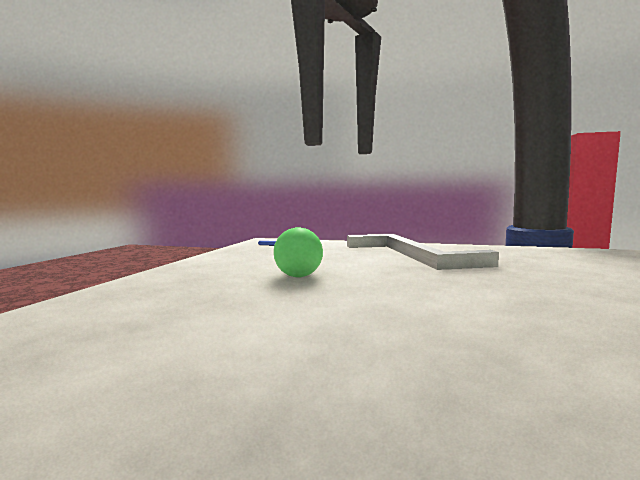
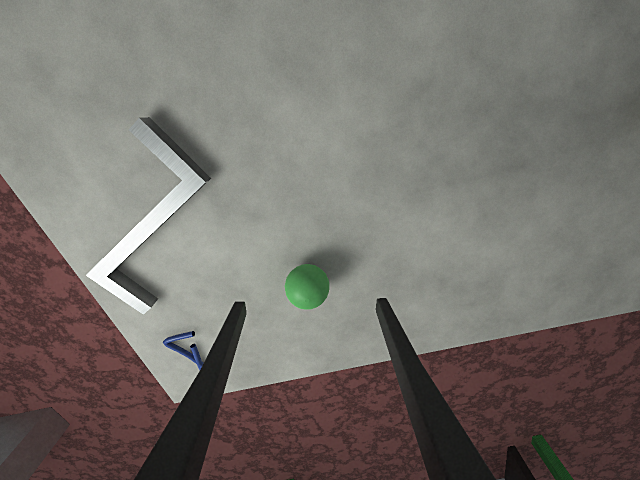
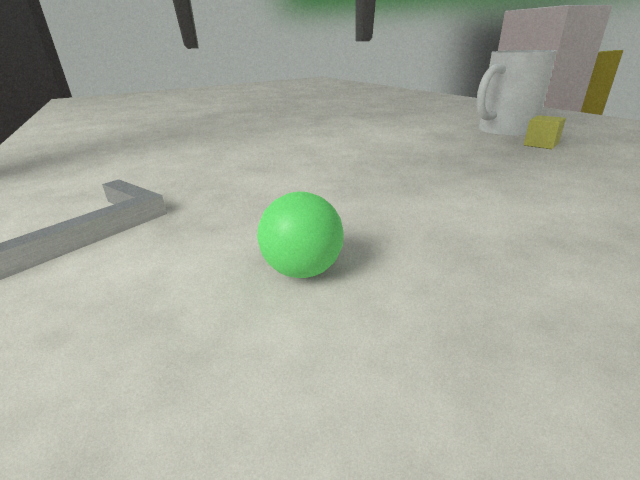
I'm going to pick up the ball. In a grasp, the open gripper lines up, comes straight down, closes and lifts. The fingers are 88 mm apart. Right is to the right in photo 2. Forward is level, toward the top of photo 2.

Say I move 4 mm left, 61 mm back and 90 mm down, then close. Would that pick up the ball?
Yes
